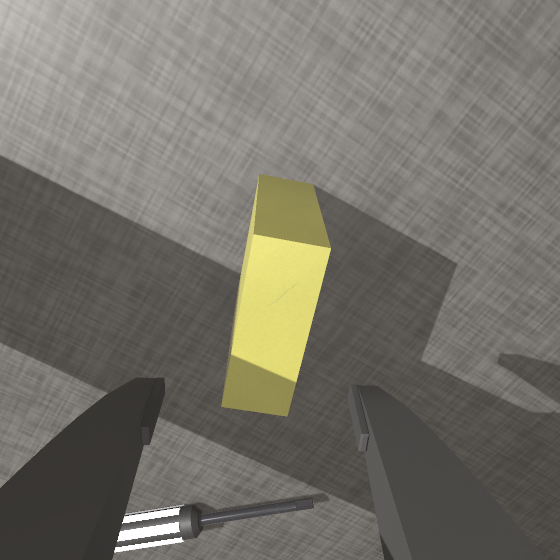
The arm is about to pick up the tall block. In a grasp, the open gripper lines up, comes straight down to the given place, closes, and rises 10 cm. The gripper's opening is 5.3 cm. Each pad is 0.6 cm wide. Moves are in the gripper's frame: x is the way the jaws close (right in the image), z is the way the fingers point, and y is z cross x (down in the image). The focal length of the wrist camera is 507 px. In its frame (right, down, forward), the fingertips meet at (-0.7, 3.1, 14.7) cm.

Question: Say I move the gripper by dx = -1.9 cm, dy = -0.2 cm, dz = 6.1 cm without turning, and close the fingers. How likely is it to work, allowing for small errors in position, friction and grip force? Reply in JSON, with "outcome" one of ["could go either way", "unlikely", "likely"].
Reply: {"outcome": "unlikely"}

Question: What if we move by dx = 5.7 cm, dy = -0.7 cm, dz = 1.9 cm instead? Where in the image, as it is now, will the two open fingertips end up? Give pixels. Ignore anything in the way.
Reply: (354, 336) and (517, 342)

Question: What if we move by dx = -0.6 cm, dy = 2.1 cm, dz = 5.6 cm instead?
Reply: (179, 342) and (310, 347)

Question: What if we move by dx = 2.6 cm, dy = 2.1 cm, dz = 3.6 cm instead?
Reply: (256, 373) and (398, 378)

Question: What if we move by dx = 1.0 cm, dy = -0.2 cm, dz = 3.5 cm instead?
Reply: (213, 320) and (364, 326)

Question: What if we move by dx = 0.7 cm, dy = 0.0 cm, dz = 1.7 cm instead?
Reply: (196, 353) and (362, 359)

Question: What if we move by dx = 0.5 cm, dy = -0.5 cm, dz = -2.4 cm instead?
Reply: (166, 429) and (384, 436)

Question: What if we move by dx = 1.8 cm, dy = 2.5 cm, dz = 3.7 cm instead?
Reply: (233, 381) and (374, 386)

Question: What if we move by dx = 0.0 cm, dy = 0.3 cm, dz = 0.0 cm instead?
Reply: (165, 392) and (347, 398)
